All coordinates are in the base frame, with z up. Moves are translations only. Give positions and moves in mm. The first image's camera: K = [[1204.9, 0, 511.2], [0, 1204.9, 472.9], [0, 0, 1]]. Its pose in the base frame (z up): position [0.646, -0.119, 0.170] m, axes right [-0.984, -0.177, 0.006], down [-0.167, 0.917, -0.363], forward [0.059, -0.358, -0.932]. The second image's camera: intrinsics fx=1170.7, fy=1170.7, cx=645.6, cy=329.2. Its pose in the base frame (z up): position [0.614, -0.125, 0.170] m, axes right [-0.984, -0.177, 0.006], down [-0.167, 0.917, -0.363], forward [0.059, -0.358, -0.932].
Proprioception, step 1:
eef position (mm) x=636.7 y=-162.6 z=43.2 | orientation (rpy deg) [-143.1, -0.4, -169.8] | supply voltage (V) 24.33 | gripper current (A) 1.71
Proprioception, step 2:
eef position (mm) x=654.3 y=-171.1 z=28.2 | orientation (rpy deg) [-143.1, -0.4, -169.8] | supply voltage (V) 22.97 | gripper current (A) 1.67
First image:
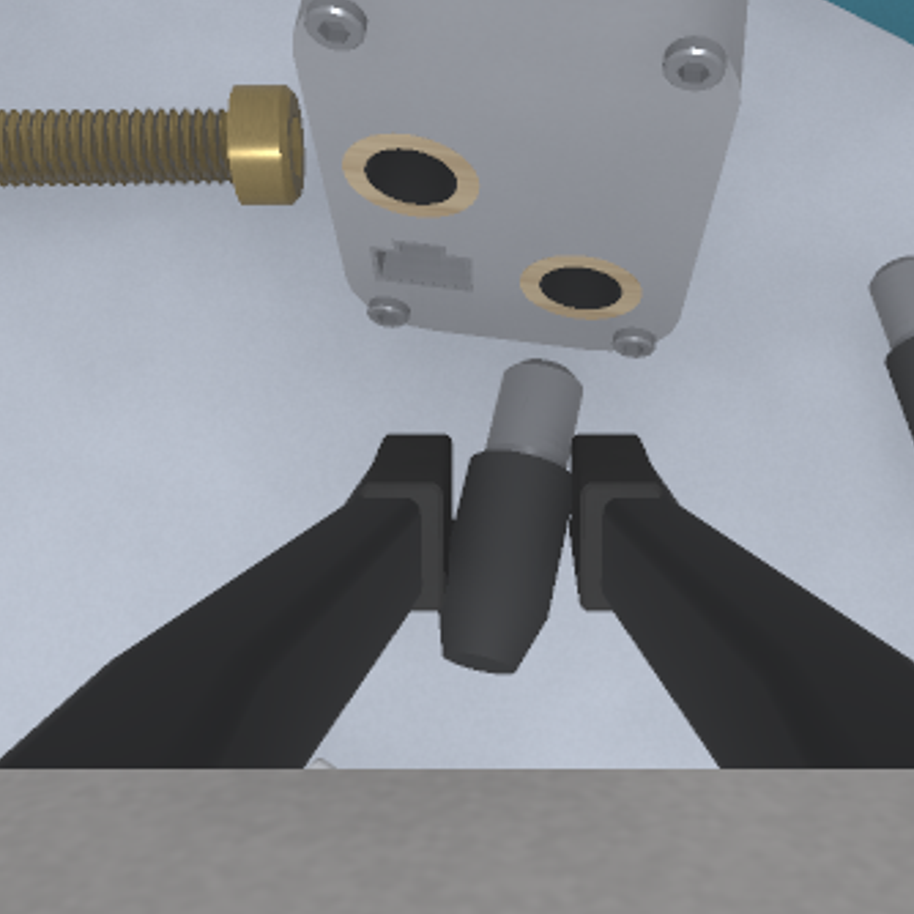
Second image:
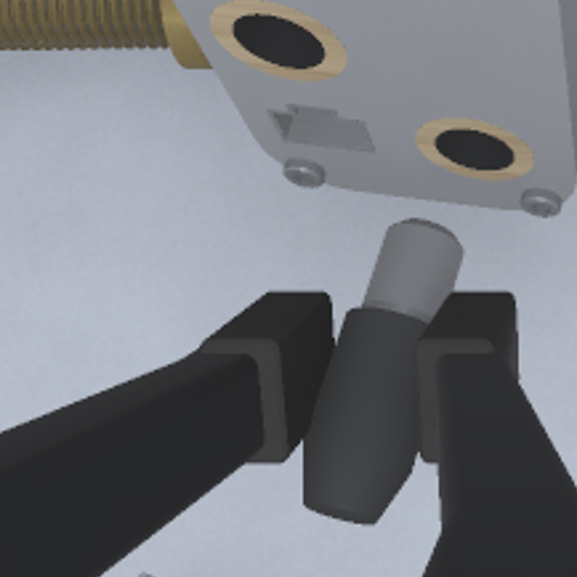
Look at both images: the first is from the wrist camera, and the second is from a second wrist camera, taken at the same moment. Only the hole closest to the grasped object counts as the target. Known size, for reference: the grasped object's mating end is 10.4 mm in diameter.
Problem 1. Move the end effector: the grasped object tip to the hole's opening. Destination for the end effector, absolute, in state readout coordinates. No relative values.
x=651.9 y=-185.6 z=25.3
